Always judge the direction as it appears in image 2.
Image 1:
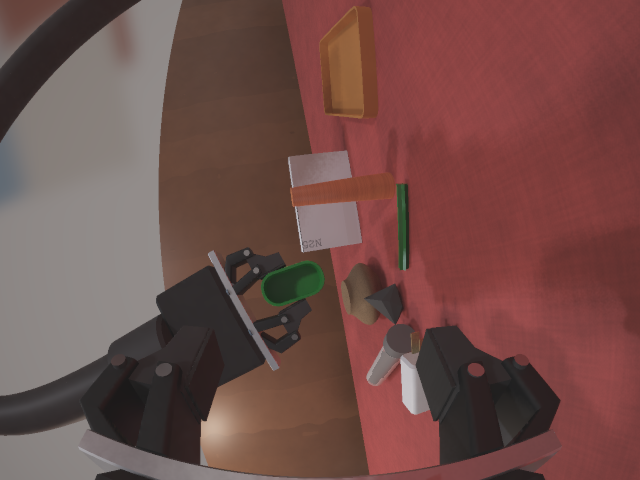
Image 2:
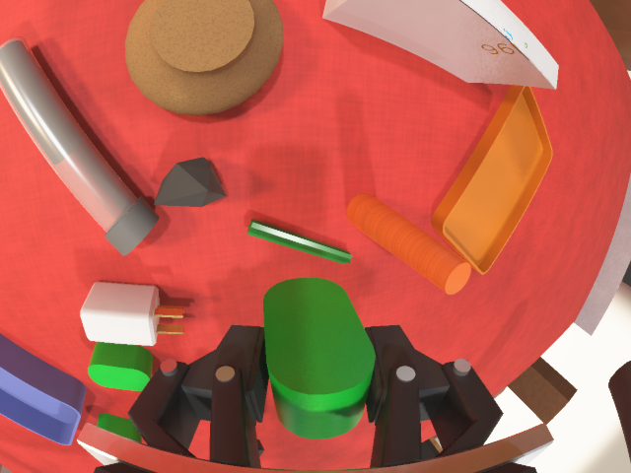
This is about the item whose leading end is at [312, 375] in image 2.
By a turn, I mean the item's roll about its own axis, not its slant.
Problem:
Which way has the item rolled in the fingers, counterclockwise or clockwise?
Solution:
Counterclockwise
